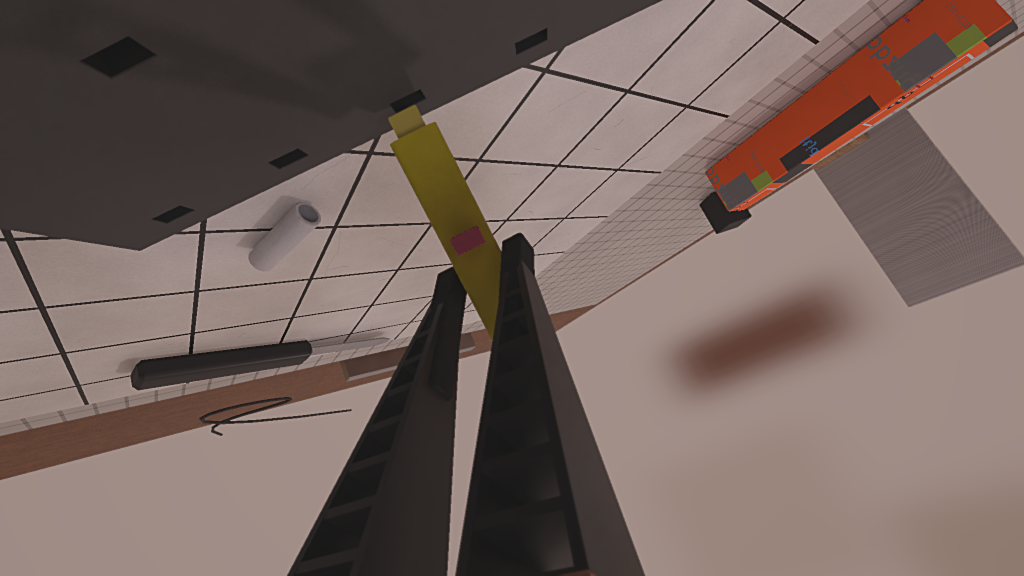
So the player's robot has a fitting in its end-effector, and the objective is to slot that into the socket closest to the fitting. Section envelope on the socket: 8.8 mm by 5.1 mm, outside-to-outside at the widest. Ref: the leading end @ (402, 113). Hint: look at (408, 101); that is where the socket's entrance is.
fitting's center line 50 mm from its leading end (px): (492, 287)
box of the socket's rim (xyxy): [389, 89, 425, 113]
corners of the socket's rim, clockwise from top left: (389, 104), (420, 89), (425, 99), (396, 113)
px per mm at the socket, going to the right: 3.8
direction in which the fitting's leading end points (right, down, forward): [-0.45, -0.88, -0.12]
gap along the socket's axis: 4.8 mm
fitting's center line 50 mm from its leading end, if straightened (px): (480, 292)
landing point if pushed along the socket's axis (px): (395, 96)
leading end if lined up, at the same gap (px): (415, 117)
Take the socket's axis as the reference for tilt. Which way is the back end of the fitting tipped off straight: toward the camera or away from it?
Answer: The back end is tipped away from the camera.
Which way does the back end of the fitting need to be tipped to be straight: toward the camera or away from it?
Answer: The back end needs to be tipped toward the camera.
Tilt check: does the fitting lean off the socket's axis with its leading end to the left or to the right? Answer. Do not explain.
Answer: left
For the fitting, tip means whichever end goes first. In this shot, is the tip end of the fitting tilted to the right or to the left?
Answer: It's tilted to the left.
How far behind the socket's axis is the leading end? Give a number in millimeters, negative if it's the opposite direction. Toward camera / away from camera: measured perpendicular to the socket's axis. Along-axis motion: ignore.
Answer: -4.2
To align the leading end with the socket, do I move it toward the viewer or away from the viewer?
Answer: away
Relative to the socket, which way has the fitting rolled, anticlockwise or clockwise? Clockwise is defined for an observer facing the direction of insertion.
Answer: clockwise
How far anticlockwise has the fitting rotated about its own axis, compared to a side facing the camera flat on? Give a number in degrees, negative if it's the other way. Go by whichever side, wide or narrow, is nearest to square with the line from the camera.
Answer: 0
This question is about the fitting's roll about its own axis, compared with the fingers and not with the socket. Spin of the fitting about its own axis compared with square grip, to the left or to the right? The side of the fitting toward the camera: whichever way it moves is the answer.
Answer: right
